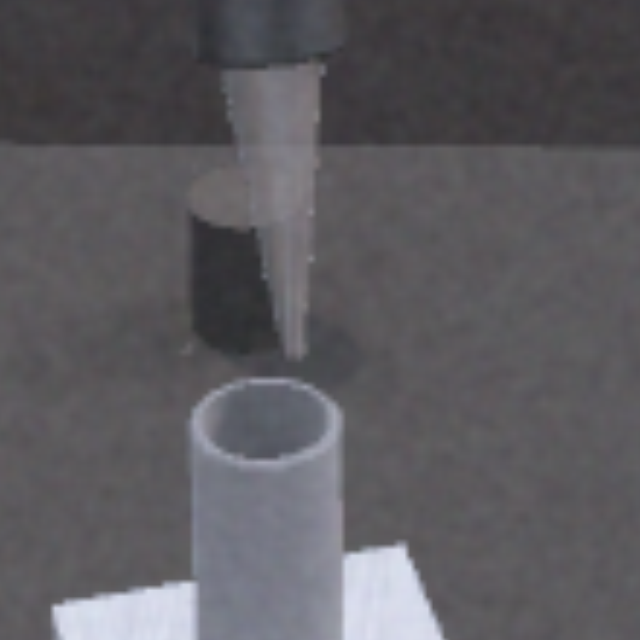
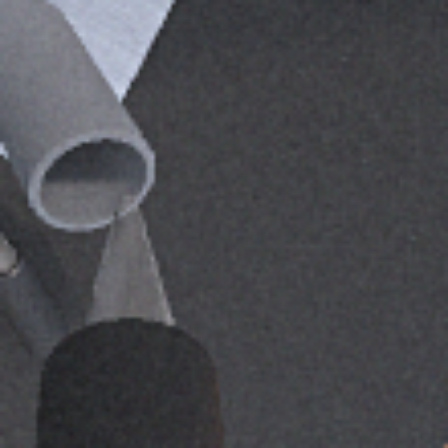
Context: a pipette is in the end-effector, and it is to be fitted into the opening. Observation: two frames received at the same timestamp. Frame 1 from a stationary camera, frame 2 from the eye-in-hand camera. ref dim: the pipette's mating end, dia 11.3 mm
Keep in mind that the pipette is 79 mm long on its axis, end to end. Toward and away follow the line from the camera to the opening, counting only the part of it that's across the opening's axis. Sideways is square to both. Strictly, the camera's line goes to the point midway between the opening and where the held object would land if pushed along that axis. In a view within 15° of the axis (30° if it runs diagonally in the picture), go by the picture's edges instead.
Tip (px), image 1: x=293, y=355
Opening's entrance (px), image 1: x=265, y=420
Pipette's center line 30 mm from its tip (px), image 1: x=272, y=85
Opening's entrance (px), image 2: x=93, y=183
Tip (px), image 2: x=127, y=202
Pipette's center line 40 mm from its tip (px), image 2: x=129, y=427
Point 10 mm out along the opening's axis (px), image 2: x=119, y=231
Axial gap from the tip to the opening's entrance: 8.2 mm
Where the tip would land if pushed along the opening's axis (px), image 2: x=105, y=164
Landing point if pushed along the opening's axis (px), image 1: x=294, y=417
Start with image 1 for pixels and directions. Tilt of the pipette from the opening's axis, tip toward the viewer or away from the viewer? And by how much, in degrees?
Toward, 21 degrees
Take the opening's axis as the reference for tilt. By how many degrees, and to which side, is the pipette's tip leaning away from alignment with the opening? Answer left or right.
3 degrees, right
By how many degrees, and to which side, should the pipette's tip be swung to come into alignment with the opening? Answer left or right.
3 degrees, left
